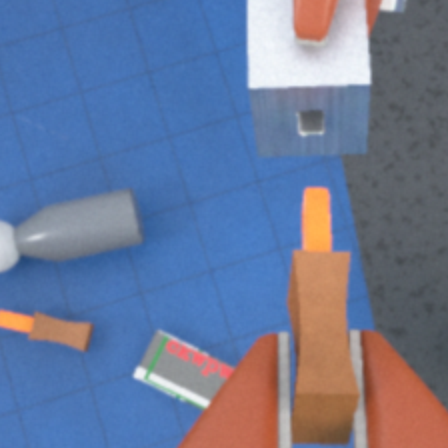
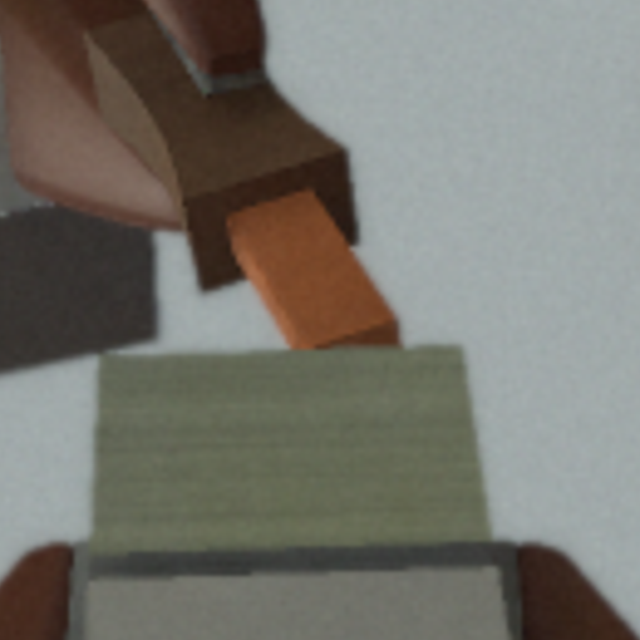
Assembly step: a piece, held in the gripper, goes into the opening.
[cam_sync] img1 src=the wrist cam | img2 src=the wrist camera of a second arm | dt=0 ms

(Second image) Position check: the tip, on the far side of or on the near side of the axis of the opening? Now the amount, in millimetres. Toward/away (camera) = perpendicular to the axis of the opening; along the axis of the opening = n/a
far side, 0.5 mm

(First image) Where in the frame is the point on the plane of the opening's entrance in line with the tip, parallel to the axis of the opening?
(312, 139)

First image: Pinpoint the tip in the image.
(315, 201)

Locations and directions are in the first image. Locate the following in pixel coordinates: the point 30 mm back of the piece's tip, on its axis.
(321, 374)

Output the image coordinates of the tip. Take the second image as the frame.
(356, 354)

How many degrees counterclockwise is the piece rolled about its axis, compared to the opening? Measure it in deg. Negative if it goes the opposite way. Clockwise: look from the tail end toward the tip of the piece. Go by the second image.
-7

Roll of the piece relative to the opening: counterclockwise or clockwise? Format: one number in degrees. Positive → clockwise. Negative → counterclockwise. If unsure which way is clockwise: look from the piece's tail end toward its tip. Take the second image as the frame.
7

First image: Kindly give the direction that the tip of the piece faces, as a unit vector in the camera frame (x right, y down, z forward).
[-0.04, -0.71, 0.70]

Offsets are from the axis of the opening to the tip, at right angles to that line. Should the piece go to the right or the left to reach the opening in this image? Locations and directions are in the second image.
The left

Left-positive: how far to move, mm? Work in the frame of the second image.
4.6 mm

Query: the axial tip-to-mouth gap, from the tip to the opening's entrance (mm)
10.6 mm

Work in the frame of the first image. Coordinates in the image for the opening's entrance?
(310, 122)

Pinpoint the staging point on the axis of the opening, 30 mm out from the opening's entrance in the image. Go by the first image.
(317, 317)

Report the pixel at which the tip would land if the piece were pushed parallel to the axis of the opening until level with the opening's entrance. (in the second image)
(368, 472)

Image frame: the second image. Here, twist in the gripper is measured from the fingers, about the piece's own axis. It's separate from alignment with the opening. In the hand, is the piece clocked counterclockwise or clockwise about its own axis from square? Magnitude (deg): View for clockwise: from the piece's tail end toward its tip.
clockwise, 7°

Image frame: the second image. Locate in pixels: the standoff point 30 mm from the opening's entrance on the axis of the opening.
(266, 171)

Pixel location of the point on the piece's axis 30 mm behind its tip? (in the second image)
(197, 101)

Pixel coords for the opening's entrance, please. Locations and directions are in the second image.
(282, 472)

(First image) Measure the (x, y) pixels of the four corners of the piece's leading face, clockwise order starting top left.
(305, 186), (328, 188), (324, 216), (301, 215)

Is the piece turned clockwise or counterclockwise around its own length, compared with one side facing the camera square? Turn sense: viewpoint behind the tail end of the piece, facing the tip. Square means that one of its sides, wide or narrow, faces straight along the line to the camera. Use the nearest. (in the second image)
counterclockwise

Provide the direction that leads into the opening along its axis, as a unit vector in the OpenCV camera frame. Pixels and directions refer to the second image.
[0.04, 0.55, -0.83]

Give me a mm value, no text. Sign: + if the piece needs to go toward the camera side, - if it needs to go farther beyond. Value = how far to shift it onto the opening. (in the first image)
4.7

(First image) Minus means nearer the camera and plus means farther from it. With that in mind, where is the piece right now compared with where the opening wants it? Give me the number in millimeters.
+4.7 mm
